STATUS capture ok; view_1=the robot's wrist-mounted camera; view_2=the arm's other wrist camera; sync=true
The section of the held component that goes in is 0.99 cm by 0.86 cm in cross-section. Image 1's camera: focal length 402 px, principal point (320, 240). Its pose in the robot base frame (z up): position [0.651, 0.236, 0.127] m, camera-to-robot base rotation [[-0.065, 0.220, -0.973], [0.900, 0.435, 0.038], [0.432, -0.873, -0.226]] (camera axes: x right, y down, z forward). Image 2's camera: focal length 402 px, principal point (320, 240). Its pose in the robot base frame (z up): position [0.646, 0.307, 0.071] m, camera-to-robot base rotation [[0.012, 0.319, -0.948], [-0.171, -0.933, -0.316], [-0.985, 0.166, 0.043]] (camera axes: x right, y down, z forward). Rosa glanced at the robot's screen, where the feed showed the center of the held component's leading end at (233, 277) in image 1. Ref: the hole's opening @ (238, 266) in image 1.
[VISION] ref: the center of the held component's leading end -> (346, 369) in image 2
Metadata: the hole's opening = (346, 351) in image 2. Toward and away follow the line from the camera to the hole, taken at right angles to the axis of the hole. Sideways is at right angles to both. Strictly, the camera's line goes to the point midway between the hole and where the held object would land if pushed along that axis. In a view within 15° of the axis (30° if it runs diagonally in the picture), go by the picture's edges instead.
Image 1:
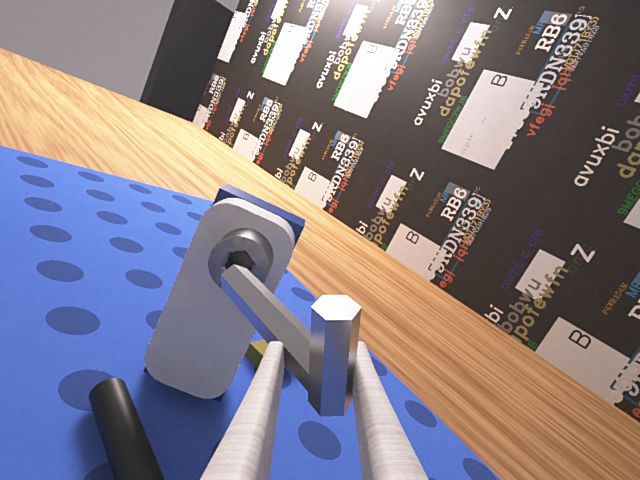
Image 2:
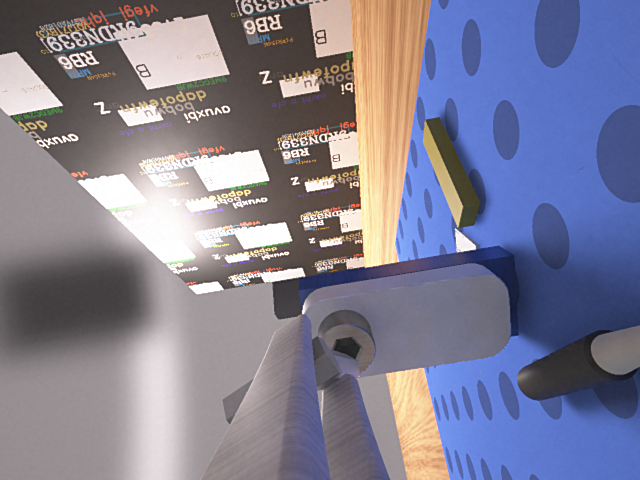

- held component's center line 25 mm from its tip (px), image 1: (269, 316)
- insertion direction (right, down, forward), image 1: [0.00, -0.25, 0.97]
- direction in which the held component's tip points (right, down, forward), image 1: [-0.55, -0.34, 0.76]
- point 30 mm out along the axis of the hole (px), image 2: (353, 403)
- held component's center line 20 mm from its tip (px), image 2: (337, 368)
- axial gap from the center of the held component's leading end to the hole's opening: 12.7 mm
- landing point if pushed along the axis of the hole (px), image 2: (344, 349)
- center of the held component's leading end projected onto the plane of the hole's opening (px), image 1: (241, 265)

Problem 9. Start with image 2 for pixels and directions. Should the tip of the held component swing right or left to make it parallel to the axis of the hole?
left

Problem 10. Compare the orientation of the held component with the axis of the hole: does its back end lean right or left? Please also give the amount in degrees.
left, 8°

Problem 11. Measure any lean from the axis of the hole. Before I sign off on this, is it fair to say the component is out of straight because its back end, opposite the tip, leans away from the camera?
No

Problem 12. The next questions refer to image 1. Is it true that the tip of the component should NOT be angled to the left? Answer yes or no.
yes

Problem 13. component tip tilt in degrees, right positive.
-33

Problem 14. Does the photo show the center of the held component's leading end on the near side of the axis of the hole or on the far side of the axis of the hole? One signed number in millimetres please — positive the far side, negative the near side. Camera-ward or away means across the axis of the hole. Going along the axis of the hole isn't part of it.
-0.8

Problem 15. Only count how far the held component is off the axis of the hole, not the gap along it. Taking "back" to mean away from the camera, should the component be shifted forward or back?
back
